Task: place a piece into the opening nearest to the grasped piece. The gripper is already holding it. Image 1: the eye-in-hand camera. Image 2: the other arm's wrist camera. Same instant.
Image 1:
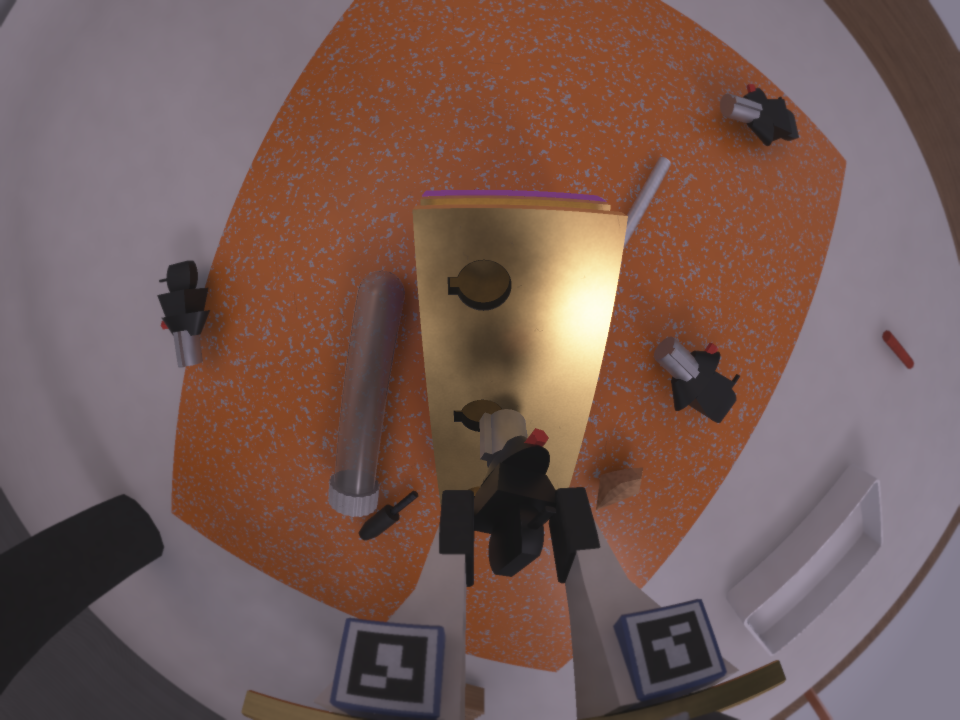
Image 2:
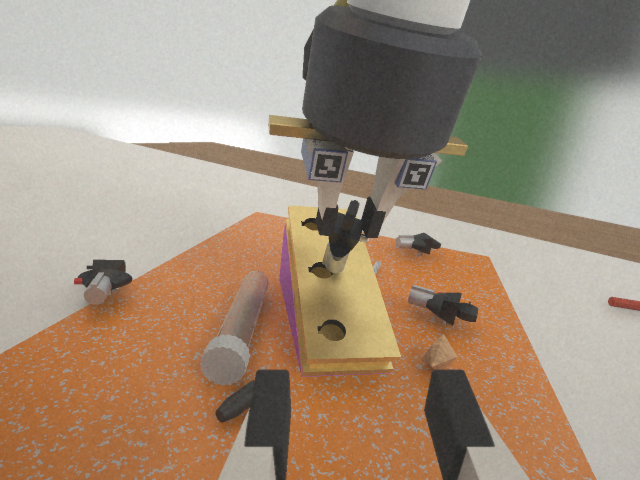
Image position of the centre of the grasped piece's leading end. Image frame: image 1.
(505, 423)
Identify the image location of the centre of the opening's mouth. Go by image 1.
(482, 416)
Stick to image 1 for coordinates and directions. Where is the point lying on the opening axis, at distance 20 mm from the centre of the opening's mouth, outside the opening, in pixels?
(482, 462)
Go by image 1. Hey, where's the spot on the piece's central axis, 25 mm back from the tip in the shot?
(510, 484)
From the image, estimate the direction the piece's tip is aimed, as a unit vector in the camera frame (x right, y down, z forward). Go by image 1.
[0.00, -0.58, 0.82]
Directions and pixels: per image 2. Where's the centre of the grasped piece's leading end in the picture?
(334, 266)
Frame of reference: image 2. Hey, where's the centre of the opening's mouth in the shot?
(322, 270)
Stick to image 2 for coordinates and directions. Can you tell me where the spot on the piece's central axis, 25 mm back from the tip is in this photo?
(343, 239)
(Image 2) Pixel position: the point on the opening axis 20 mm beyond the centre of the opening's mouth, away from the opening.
(328, 248)
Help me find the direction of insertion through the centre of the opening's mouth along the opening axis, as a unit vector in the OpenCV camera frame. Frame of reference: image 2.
[-0.19, 0.72, 0.66]
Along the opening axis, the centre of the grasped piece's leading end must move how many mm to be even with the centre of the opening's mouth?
3.6 mm
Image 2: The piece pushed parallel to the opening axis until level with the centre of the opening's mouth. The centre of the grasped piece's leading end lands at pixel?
(333, 270)
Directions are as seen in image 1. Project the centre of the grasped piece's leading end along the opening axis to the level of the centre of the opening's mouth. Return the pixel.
(505, 415)
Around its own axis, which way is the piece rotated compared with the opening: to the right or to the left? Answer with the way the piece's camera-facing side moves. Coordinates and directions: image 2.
left
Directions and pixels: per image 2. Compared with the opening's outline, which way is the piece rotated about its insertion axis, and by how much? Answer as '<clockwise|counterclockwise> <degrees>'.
clockwise 24
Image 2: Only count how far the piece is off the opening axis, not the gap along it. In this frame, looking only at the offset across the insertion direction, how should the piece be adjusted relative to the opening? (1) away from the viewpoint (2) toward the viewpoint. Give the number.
2
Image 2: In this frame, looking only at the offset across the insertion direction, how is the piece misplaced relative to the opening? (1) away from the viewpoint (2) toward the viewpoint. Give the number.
1
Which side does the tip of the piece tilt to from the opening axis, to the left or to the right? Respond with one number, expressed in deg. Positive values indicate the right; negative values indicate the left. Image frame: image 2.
0
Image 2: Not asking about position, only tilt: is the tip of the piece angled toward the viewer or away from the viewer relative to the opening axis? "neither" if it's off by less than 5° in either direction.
neither
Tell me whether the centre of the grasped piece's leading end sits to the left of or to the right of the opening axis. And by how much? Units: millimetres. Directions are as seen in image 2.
7.0 mm right
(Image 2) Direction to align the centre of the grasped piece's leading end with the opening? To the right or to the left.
left
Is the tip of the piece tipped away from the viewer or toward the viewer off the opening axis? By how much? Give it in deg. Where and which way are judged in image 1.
0°
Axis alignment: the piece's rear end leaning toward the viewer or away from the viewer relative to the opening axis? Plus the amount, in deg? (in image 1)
0°
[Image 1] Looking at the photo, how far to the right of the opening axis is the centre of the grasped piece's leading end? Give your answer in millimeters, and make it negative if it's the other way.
7.6
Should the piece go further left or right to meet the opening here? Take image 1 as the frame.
left
